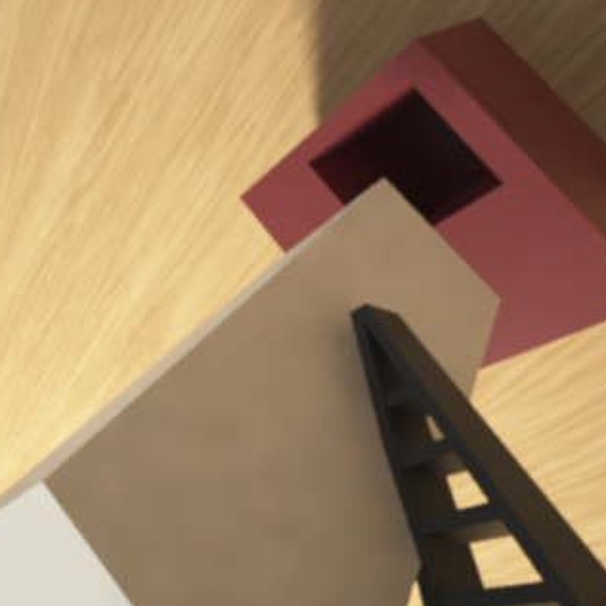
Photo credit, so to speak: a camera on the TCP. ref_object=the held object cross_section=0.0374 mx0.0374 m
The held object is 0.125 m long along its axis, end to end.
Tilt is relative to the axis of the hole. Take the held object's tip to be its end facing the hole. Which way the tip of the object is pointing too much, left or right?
It points too much to the left.

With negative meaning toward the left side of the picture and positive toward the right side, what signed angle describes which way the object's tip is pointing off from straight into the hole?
-6°

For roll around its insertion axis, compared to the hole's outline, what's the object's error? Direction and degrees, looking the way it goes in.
Counterclockwise 2°

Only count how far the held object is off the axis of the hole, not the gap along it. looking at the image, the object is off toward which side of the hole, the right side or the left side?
the right side

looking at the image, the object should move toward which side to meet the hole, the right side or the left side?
the left side

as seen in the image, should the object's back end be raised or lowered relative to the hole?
it should be lowered.

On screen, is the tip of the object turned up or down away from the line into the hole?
down

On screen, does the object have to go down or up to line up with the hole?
Up

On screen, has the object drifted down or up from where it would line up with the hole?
Down
